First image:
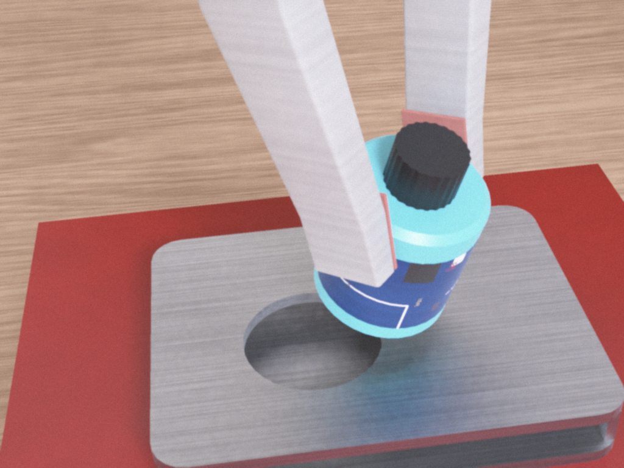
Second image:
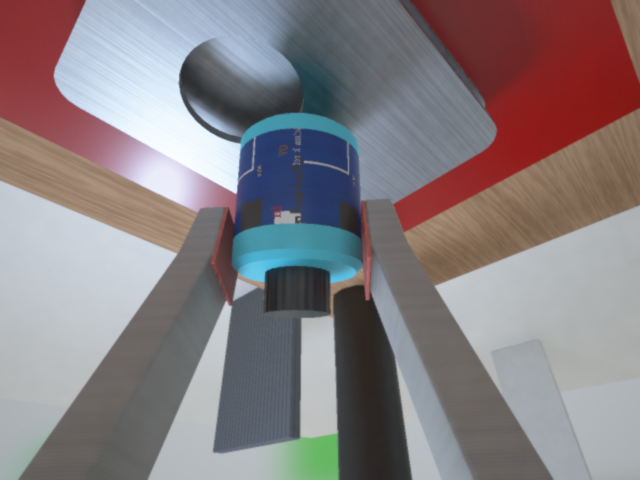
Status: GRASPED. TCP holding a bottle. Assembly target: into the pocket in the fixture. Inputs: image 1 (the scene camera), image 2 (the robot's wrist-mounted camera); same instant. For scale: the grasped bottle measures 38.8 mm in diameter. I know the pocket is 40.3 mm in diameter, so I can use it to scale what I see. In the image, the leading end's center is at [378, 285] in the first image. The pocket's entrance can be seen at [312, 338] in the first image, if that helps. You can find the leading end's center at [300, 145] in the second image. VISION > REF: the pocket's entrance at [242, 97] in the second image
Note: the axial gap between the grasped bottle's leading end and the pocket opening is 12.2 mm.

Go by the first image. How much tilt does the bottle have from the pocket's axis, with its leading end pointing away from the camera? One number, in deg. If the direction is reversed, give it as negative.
12

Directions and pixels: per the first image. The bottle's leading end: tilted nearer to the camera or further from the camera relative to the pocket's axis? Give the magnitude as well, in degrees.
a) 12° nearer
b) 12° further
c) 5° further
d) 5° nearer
b

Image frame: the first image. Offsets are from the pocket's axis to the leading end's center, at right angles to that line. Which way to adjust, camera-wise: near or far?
Near.

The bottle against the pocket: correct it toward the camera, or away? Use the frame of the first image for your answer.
toward the camera

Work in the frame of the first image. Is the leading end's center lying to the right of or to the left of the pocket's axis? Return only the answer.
right

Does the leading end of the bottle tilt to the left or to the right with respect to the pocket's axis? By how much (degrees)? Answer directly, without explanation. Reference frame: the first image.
13° left

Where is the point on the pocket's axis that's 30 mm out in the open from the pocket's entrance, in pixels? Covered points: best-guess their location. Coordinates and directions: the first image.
[308, 258]

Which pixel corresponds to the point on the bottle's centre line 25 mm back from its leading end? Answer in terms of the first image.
[400, 229]

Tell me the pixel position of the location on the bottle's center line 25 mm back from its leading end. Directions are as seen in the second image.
[298, 214]

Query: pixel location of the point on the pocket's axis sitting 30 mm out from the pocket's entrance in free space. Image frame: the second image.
[232, 160]

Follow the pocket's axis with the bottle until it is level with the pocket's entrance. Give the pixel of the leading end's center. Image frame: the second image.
[300, 122]

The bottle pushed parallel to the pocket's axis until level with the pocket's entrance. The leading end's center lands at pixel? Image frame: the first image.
[378, 317]

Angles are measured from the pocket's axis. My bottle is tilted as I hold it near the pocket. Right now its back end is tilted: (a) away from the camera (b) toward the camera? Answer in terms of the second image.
a

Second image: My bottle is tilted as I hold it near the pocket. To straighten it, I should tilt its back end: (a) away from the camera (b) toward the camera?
b
